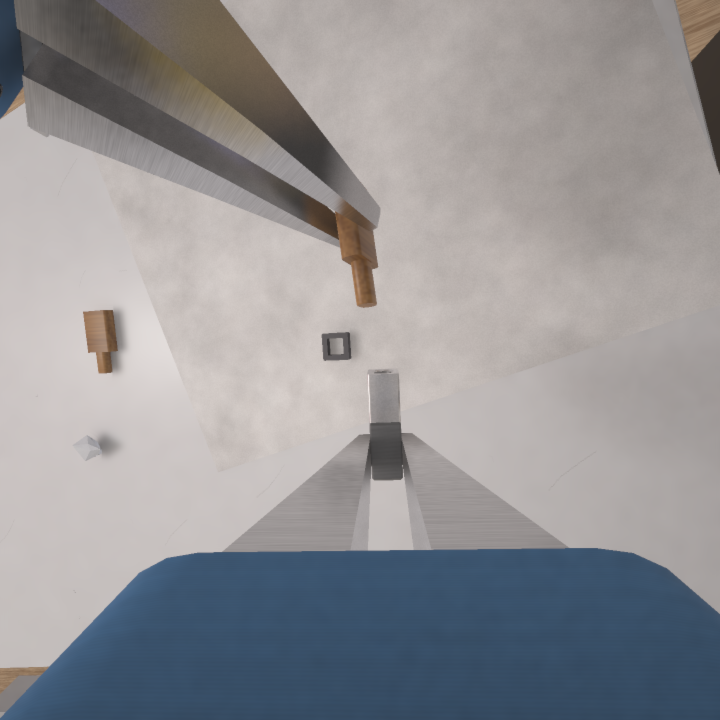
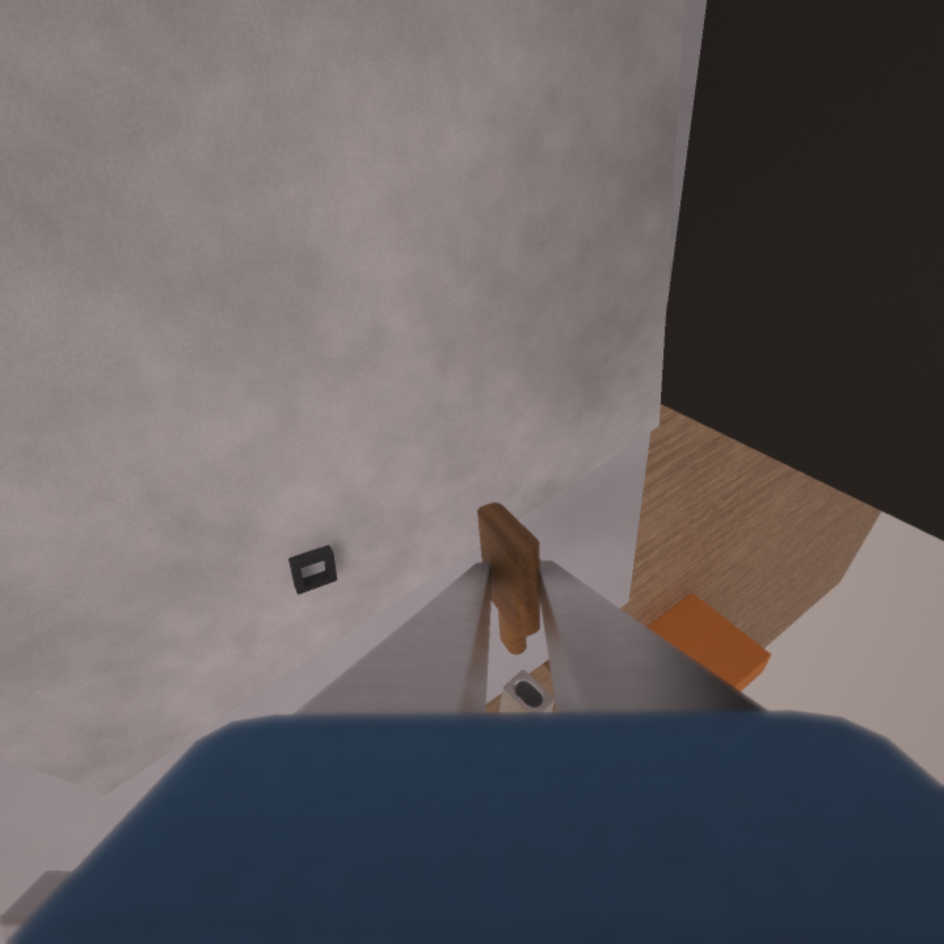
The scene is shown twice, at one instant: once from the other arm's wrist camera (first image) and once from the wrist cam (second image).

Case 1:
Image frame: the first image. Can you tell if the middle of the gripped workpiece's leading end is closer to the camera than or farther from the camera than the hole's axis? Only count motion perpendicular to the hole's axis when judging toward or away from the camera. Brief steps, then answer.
The first image: tip at (367, 305), hole at (382, 371)
The second image: tip at (513, 642), hole at (528, 692)
Let g be the gap along the axis, d the offset away from the first image's camera, and s the offset to the right in the first image
s ≈ -5.7 mm
In the first image it looks 30.1 mm out along the axis: 0.99 g + 0.13 d = 30.1
In the second image it looks -9.8 mm across the axis (right is positive): -0.88 d + 0.47 s = -9.8
Solving: g = 29.3 mm, d = 8.1 mm
Answer: Farther
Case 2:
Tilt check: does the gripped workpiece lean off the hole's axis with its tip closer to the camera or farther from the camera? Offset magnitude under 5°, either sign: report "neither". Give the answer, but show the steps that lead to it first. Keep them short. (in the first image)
If it were straight, the gripped workpiece would be seen about 93° from end-on
It's seen about 100° from end-on
Its tail end leans 100 - 93 = 7° farther from the camera, so its tip points closer to the camera
Answer: Closer
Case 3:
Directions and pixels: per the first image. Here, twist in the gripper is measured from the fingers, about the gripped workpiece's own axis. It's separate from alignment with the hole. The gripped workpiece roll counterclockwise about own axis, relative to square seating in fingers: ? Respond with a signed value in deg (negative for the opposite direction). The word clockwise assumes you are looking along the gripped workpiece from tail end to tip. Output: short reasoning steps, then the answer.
Across its tip, its midline runs from (359, 306) to (374, 303)
Square in the fingers, that would run from (361, 307) to (372, 303)
So it's rolled about 29° counterclockwise
Answer: 29
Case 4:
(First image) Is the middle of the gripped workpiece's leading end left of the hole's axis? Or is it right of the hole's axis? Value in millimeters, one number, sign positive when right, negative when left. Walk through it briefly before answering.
Tip at (367, 305), hole at (382, 371)
Gap along the axis ≈ 29.3 mm
Pushed straight in, it lands at (370, 369)
Its miss has a component of 12.6 px left
Scale that way ≈ 2.23 px/mm
Offset = 12.6 / 2.23 = 5.7 mm
Answer: -5.7
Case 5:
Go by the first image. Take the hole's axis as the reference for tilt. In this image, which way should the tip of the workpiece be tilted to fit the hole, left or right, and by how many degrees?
Left, 6 degrees
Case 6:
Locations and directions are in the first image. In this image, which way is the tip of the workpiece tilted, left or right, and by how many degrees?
Right, 6 degrees
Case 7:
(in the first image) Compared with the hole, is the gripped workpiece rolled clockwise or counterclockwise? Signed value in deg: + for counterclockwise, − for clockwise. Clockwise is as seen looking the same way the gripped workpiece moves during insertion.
-17
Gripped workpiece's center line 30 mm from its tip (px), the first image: (357, 240)
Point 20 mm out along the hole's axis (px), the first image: (380, 325)
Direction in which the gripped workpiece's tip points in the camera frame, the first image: [0.14, 0.99, -0.02]
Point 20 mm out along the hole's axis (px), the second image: (535, 662)
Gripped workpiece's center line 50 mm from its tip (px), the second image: (507, 541)
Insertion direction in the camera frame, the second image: [-0.07, 0.84, 0.54]
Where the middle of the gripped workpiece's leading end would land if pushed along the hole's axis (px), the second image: (505, 688)
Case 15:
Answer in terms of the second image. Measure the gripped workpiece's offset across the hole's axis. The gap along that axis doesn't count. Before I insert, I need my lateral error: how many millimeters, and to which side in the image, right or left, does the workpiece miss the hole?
9.8 mm, left
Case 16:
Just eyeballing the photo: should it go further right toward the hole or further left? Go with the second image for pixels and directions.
It should go further right.
